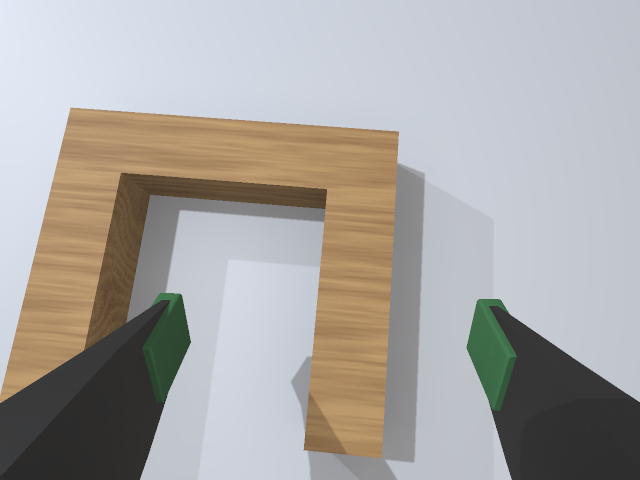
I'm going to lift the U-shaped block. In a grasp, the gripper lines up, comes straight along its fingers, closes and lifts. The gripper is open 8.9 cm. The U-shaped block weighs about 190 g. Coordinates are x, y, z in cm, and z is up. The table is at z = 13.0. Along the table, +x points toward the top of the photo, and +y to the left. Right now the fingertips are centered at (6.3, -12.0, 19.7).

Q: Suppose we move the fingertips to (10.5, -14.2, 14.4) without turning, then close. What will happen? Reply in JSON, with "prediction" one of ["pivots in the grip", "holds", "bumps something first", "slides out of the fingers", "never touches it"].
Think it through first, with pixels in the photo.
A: Open fingertips: (278, 229) and (470, 232)
Their height above the table: 1.4 cm
Way in: clear.
The fingers overlap it by 2.9 cm from their tips.
Width at the pads: 3.1 cm
Once gripped, the pads press on it head-on.
Weight: about 190 g
Center of mass: (224, 241)
The pads can hold that.
Answer: {"prediction": "holds"}

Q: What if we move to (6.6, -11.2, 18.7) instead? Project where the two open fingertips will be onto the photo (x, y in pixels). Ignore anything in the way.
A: (173, 312) and (435, 317)

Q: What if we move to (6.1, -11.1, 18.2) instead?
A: (175, 325) and (430, 330)
